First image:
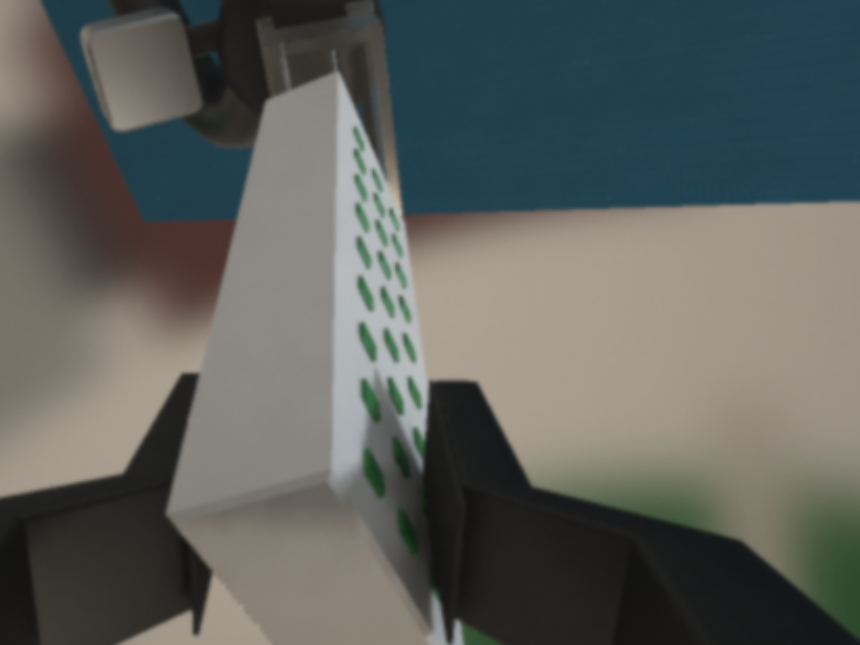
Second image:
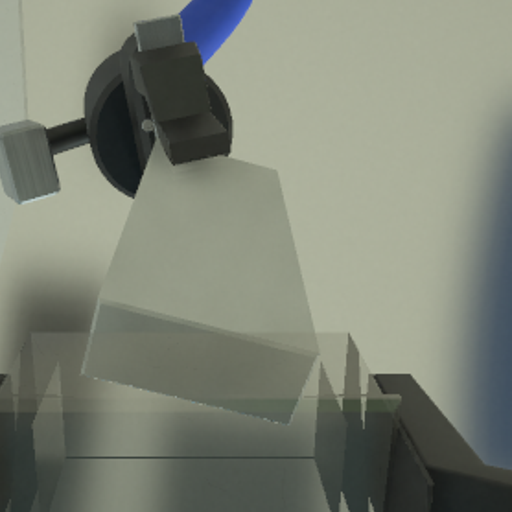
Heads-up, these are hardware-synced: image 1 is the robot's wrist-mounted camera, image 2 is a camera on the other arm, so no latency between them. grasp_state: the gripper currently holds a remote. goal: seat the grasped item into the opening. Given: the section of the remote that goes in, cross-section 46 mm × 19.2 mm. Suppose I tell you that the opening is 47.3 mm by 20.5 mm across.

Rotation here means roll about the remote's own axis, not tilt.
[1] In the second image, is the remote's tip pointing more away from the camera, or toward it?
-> toward
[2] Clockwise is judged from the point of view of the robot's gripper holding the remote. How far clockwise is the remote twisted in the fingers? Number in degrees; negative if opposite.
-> -24
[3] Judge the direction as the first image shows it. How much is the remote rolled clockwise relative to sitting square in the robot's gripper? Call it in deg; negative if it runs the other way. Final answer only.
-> -24
